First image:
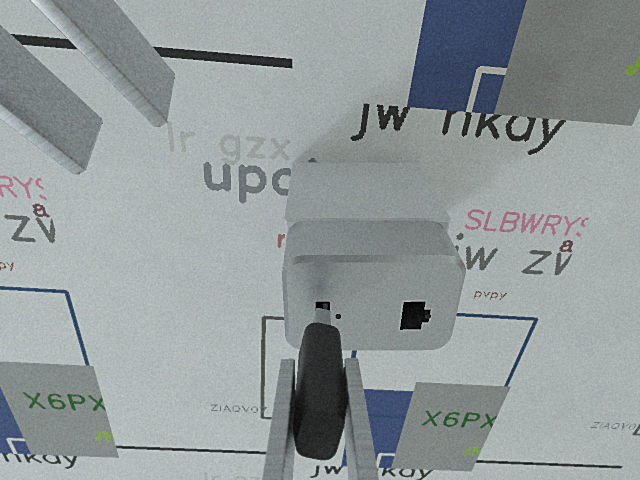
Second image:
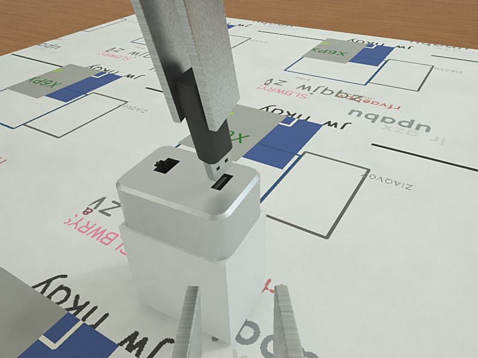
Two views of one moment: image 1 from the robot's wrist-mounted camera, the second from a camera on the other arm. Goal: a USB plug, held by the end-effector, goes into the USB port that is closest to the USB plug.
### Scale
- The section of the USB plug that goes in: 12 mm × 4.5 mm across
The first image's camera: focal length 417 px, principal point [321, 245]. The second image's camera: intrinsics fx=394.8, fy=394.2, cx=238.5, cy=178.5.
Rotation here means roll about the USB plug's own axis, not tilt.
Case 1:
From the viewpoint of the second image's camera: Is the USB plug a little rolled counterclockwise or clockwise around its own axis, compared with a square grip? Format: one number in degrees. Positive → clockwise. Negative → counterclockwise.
13.8

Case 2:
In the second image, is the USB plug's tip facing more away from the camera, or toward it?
away

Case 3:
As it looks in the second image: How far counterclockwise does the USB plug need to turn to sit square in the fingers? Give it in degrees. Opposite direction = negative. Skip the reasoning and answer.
13.8
